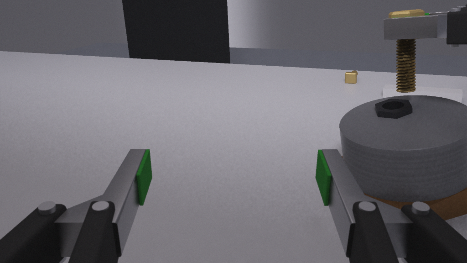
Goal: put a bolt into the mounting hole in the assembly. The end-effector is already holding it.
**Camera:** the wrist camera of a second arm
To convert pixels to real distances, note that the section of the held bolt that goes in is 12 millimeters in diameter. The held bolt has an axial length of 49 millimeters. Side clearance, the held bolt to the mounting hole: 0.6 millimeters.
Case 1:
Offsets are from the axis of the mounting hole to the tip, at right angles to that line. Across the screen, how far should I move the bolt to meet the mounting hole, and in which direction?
8 mm to the left

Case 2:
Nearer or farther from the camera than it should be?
farther

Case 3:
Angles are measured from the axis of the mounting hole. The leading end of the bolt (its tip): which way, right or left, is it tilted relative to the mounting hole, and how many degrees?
Left, 2°

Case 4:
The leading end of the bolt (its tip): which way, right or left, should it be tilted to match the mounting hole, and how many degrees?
Right, 2°

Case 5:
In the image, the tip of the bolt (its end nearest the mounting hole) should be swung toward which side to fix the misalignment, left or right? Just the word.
right

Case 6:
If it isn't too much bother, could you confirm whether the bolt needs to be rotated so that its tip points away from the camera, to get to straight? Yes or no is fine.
Yes

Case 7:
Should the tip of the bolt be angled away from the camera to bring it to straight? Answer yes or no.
yes
